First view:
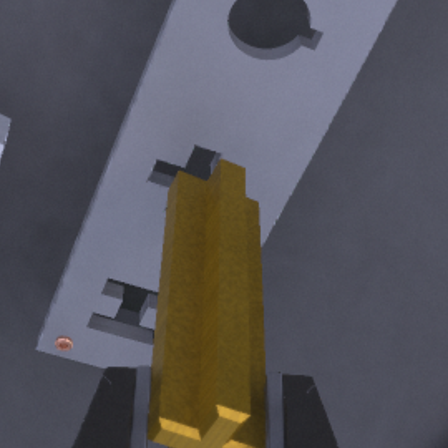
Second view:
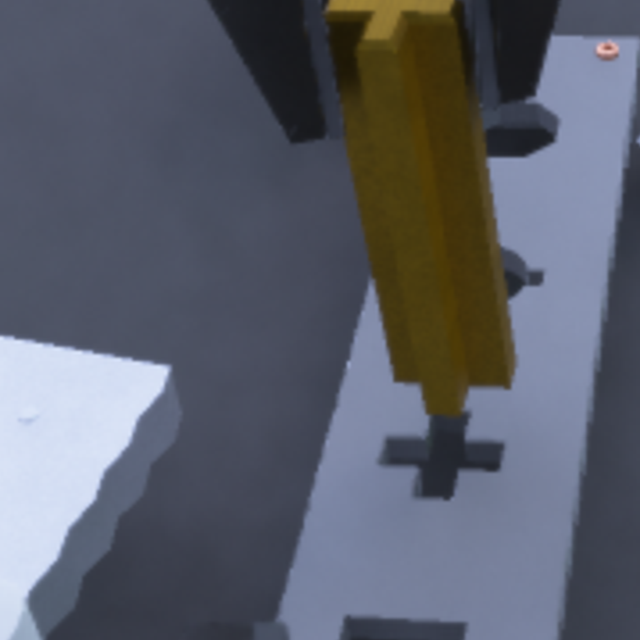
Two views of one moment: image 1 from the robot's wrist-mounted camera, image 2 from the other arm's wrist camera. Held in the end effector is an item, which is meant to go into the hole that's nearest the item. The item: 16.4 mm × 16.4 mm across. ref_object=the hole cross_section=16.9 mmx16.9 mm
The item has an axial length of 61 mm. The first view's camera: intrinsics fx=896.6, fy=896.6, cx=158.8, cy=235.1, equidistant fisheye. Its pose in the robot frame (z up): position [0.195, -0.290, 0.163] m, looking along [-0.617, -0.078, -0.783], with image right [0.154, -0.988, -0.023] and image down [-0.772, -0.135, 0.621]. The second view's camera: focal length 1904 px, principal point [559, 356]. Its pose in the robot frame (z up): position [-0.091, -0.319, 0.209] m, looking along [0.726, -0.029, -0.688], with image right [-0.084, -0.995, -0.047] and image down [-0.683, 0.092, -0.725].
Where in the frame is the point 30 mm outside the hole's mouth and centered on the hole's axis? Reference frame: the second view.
[421, 291]

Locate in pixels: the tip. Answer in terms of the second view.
[456, 378]

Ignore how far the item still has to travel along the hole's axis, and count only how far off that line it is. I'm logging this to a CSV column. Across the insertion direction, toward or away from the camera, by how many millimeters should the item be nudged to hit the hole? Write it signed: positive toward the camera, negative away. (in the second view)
4.9

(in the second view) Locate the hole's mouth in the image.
[441, 452]

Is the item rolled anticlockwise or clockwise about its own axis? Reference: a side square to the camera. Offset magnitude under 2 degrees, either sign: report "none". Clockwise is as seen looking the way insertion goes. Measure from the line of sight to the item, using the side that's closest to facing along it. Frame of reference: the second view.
clockwise

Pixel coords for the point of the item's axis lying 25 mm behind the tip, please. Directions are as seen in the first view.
[211, 280]

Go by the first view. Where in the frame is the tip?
[213, 193]

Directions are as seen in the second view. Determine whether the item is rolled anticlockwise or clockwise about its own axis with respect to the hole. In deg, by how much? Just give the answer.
3 degrees clockwise

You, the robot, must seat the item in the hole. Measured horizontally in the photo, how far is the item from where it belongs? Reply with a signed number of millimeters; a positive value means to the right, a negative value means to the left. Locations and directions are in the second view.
+3.3 mm

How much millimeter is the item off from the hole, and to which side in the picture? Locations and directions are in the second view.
3.3 mm to the right

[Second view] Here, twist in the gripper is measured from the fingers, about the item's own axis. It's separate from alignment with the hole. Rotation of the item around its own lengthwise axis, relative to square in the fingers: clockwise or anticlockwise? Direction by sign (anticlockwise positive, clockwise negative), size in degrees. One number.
-22

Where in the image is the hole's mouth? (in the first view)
[192, 184]

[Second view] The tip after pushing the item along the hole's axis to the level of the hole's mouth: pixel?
[462, 425]

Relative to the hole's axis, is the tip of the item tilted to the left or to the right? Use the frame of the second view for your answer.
right

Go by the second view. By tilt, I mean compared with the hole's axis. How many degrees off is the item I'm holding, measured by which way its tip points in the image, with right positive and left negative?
2°

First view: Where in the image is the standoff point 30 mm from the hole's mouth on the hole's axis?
[193, 284]

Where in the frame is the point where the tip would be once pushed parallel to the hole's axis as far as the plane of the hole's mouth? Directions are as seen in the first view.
[212, 165]

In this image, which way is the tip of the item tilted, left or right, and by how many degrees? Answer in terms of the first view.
Right, 2 degrees

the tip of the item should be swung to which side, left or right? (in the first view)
left
